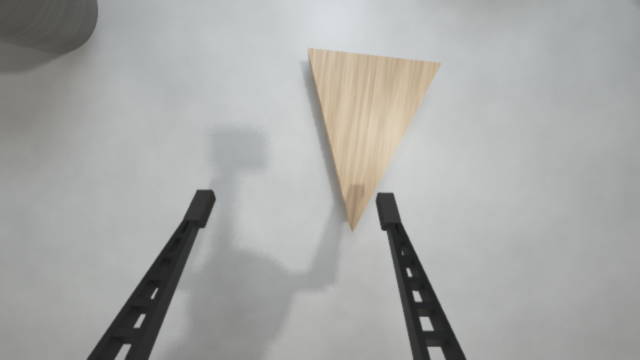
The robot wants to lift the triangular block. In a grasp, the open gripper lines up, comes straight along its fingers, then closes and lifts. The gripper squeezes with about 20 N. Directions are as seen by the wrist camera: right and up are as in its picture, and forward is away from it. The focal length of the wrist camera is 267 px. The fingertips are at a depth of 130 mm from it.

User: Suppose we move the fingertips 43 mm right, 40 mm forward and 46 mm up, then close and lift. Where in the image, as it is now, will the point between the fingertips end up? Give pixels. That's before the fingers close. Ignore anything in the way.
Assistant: (370, 120)

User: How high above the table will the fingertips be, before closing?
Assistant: 13 mm

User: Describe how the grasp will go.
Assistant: It's held firmly, and lifts cleanly.

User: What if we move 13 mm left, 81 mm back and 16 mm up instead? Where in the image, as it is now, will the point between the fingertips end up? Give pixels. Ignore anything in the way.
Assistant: (184, 130)

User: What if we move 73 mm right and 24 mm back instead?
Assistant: (475, 199)
